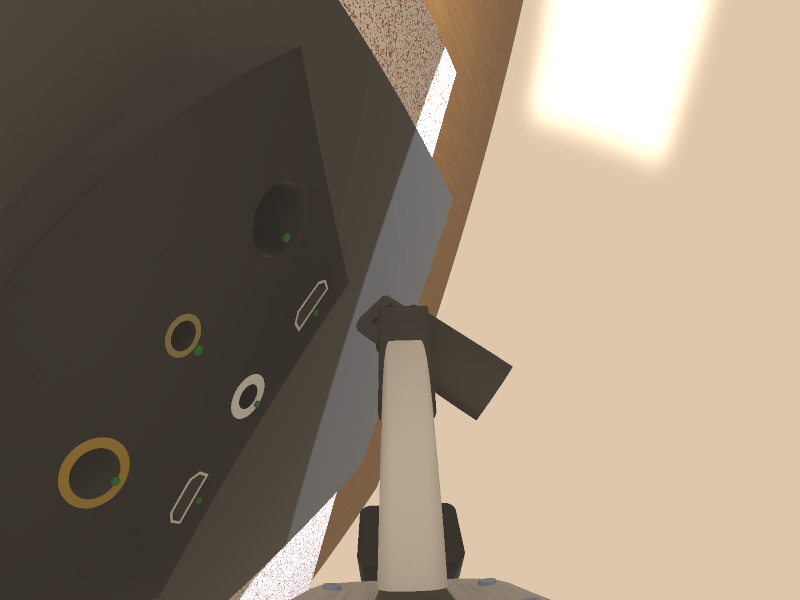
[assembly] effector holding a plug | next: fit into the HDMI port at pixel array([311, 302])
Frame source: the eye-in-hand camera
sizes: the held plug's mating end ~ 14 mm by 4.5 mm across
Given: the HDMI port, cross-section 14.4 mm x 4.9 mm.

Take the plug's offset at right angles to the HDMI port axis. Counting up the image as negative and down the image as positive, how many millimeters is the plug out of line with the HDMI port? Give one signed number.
-4.3 mm
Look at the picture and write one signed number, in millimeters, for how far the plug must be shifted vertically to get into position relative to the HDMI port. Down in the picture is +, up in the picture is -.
+4.3 mm
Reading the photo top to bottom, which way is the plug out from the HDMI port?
Toward the top
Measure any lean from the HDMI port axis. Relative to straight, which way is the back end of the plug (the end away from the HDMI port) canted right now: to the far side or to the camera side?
Camera side
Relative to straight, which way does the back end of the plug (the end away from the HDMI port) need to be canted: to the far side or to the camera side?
Far side
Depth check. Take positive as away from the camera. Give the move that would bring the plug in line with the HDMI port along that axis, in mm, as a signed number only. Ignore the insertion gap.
-13.2
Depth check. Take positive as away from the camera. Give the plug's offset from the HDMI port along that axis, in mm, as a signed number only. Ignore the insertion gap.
+13.2
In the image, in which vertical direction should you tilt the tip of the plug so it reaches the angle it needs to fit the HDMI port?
Down
